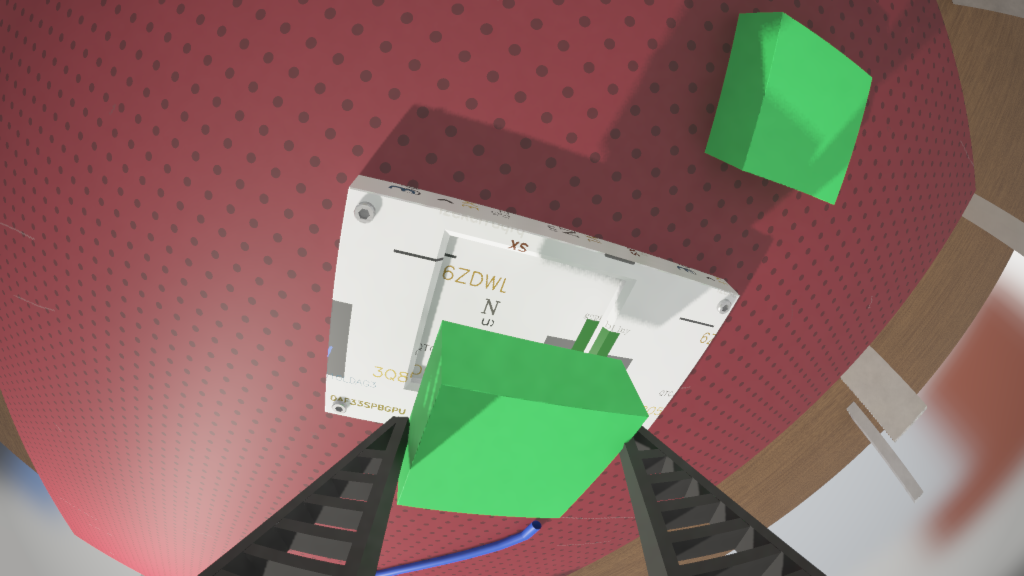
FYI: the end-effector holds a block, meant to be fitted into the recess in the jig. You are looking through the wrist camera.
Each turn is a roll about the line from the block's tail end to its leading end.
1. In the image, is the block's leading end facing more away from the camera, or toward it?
Away

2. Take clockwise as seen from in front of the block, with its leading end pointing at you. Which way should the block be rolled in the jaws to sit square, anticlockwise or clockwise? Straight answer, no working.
Clockwise
